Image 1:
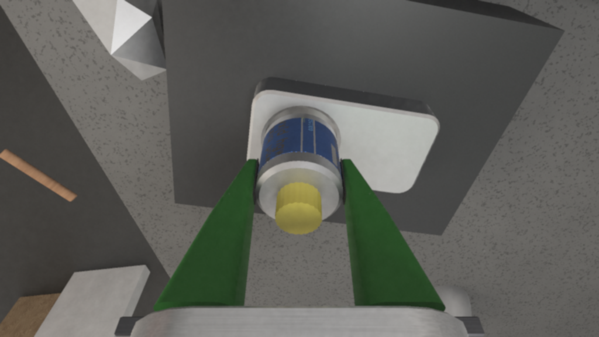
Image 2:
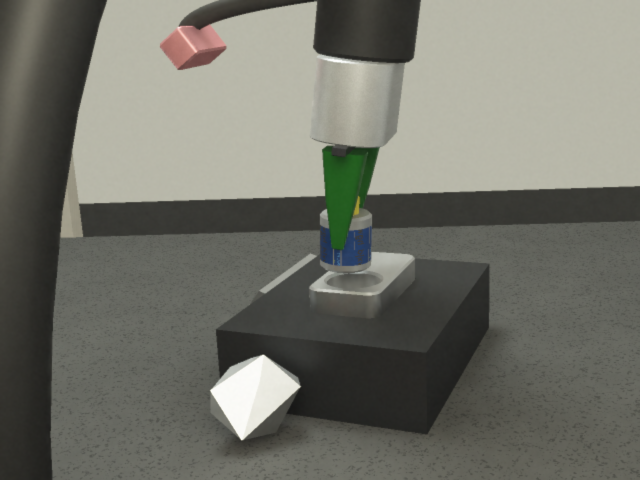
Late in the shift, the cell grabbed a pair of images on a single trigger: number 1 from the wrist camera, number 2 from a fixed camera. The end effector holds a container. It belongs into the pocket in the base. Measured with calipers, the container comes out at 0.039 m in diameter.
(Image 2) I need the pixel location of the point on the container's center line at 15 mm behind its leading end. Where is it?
(345, 247)
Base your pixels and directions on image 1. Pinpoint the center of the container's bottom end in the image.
(300, 143)
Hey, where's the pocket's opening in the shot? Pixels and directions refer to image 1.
(300, 142)
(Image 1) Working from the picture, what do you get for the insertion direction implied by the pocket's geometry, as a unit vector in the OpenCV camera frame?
[0.00, -0.59, 0.80]
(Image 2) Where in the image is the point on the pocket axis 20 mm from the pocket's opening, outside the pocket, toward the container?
(352, 253)
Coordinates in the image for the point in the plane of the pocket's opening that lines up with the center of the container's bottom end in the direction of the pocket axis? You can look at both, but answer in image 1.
(300, 133)
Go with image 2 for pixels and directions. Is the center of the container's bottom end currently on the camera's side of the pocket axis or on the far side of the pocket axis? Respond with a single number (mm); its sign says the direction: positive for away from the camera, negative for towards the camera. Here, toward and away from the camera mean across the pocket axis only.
1
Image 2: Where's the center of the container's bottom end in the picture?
(345, 265)
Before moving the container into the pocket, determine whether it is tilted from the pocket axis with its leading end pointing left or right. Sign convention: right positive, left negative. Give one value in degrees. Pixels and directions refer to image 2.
-2.8
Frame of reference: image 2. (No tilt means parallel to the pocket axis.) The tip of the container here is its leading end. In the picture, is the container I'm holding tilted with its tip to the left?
Yes
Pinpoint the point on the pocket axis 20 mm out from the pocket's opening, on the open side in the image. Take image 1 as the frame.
(301, 162)
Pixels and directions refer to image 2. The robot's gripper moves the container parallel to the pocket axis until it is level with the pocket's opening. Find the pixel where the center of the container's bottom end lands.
(346, 279)
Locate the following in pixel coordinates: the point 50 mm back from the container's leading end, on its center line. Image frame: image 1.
(298, 212)
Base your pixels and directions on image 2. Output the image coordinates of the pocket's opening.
(353, 279)
